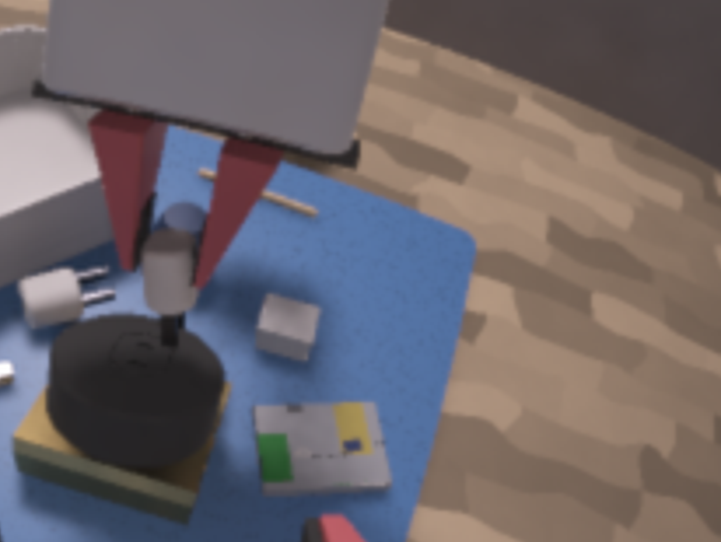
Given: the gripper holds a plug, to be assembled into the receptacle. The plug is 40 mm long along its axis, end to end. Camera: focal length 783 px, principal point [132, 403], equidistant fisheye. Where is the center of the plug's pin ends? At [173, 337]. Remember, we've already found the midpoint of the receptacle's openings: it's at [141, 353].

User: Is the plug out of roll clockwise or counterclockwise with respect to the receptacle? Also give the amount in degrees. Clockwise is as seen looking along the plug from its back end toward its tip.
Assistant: Can't tell exactly from this view: probably between 15° clockwise and 23° counterclockwise. A closer look or another angle would help.
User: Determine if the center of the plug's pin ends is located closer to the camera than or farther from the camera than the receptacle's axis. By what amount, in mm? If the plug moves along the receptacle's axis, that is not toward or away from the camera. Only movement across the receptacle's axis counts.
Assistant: Can't tell exactly from this view: somewhere between 4 mm closer and 7 mm farther. I'd look again from closer, or from another side.
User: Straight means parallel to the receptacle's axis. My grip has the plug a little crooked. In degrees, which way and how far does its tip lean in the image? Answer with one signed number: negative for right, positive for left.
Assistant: -12°
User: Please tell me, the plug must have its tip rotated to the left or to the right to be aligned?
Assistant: To the left.
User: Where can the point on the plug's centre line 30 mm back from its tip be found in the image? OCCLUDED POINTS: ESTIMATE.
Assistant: [169, 265]
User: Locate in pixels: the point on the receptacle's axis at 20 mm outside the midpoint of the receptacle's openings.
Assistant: [149, 309]
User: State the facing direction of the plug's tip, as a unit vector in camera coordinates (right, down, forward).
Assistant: [0.08, 0.79, 0.61]
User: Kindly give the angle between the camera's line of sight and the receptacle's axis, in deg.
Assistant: 55°
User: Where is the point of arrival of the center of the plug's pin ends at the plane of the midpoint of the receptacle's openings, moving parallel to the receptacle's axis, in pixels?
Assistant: [168, 361]
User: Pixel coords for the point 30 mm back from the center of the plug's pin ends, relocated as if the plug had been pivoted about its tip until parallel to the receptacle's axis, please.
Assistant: [188, 266]
